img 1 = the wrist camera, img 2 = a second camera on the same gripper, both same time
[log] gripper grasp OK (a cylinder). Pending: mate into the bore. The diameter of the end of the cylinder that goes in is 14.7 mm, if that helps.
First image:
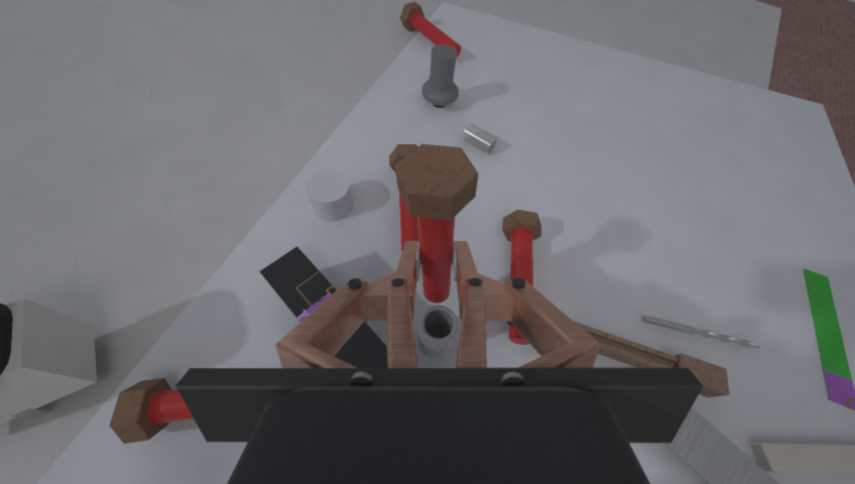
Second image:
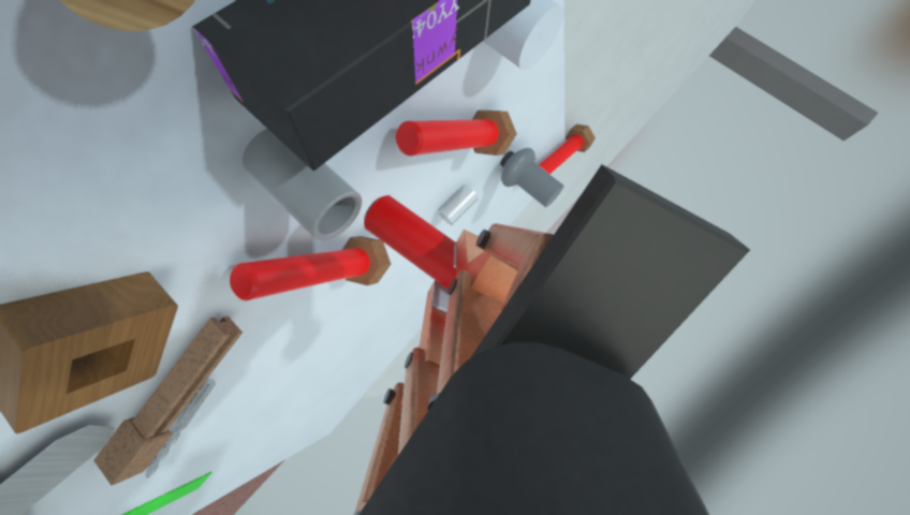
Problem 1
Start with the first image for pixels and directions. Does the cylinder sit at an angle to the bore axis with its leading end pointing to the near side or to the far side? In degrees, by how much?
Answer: Near side, 3.4°
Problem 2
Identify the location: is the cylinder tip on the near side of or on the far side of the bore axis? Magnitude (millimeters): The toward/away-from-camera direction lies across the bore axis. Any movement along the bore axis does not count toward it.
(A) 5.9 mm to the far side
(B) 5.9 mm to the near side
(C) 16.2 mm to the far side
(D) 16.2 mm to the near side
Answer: C
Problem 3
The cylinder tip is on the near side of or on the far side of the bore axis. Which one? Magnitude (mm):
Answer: Far side, 16.2 mm
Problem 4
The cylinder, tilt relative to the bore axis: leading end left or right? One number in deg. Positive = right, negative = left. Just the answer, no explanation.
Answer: +5.5
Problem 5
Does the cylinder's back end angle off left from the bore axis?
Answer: Yes
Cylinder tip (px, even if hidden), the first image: (436, 292)
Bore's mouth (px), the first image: (439, 323)
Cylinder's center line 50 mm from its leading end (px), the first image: (436, 237)
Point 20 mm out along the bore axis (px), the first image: (442, 309)
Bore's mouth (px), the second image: (339, 217)
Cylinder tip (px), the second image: (375, 210)
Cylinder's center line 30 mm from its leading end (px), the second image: (442, 259)
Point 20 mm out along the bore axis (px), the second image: (381, 258)
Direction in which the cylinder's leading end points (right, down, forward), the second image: [-0.80, -0.57, 0.20]
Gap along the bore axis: 0.8 mm
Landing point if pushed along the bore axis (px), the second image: (373, 208)
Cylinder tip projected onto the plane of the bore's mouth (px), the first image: (436, 292)
